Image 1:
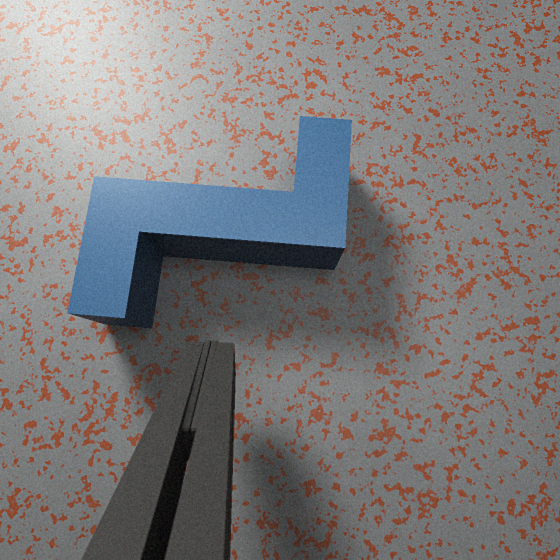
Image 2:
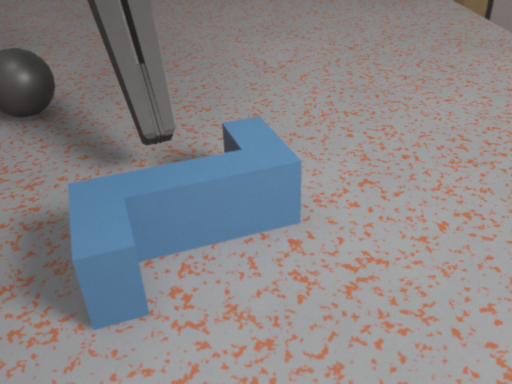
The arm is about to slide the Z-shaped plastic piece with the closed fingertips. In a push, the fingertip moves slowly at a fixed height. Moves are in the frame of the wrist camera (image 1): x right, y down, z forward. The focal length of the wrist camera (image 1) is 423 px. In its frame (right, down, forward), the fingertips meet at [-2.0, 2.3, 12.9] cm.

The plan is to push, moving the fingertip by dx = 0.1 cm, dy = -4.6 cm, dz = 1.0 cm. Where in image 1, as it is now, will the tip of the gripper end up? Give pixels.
[220, 208]

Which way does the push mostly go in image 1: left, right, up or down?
up

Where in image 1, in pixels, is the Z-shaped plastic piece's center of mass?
[223, 226]

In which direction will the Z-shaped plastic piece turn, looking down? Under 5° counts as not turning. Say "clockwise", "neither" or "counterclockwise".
neither

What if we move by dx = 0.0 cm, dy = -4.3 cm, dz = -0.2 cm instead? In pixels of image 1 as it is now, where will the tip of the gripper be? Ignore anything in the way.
[211, 211]

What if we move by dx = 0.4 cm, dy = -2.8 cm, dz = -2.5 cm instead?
[213, 256]

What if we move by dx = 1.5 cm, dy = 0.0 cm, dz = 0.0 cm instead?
[263, 354]

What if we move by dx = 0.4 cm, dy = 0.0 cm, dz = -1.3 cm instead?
[221, 362]
